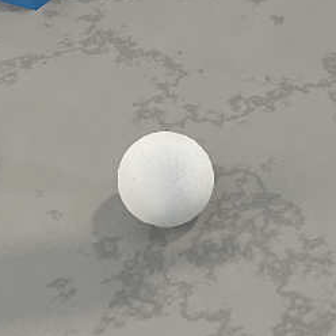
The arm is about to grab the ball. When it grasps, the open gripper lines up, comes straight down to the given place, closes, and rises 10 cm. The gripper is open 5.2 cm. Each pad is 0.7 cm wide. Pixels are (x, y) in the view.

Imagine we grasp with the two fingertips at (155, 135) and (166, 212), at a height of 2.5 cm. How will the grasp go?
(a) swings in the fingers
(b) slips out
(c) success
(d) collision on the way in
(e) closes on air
c
